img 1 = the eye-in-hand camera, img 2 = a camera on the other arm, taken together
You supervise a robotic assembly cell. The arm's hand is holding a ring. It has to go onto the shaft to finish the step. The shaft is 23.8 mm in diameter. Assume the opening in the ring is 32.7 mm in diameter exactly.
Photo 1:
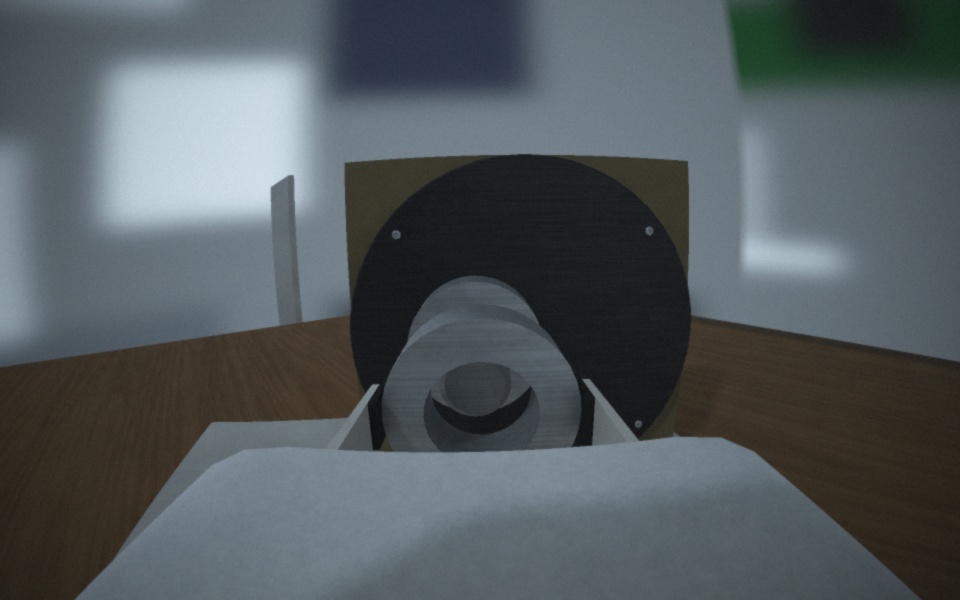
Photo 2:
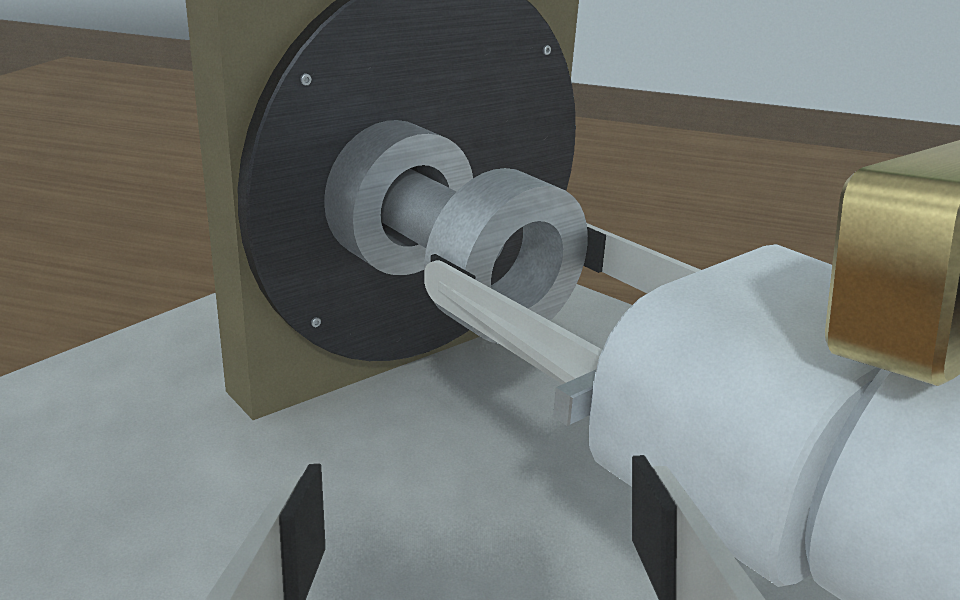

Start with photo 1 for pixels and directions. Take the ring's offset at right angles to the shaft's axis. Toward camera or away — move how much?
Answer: 1.3 mm toward the camera.
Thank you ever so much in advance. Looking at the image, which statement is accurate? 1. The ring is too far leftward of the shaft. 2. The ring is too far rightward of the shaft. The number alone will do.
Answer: 2
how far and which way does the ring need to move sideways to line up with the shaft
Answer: 1.9 mm left
